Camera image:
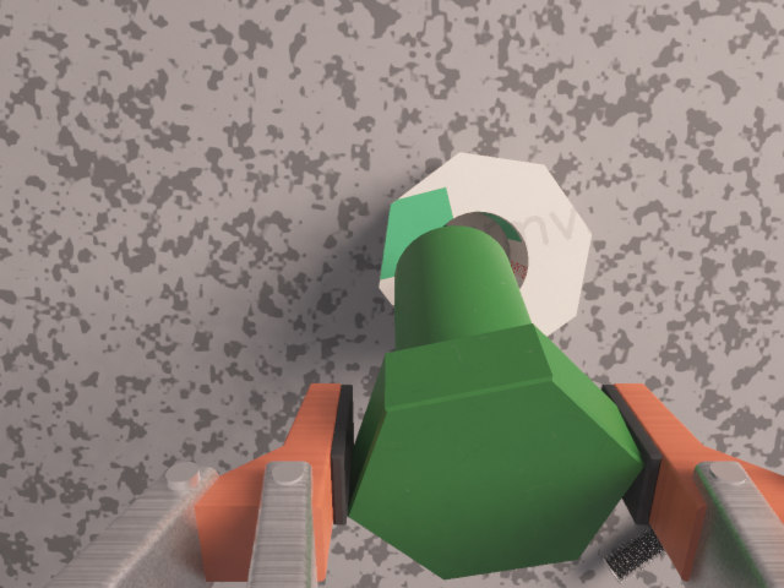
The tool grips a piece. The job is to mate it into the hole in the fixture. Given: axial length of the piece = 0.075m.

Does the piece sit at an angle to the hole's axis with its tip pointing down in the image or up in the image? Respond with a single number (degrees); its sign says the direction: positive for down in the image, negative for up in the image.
-22
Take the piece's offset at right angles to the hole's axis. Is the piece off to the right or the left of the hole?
It's off to the left.
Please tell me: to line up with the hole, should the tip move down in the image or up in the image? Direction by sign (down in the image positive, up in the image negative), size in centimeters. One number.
-0.14
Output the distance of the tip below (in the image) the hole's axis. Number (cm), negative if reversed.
0.14
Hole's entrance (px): (478, 262)
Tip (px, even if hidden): (451, 275)
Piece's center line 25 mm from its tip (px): (460, 325)
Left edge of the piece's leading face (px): (401, 275)
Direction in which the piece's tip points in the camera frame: [0.00, -0.51, 0.86]
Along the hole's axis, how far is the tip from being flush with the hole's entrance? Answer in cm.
Can't tell exactly when looking along the axis: roughly 0.90 to 2.80 cm. A look from the side would help.
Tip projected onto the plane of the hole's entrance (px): (443, 267)
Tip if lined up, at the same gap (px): (491, 270)
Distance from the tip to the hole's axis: 1.09 cm
